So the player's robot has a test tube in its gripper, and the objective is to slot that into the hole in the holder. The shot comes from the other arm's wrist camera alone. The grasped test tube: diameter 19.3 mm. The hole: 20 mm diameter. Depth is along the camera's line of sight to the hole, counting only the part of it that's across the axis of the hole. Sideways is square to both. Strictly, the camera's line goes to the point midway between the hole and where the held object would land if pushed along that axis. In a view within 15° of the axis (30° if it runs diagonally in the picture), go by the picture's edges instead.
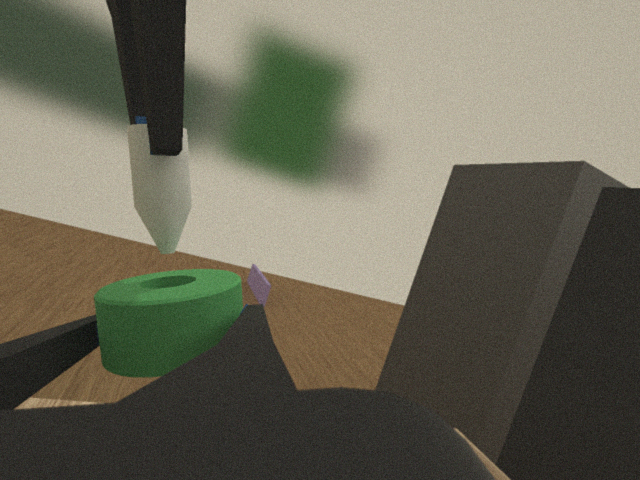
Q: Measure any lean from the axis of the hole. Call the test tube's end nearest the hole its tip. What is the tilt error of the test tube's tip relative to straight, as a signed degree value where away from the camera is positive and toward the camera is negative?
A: +2°
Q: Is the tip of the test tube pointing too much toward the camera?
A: No
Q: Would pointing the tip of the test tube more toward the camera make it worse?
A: No
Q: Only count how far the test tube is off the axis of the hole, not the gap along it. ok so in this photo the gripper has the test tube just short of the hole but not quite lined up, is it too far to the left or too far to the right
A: too far to the right
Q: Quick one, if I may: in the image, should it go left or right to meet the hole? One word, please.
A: left
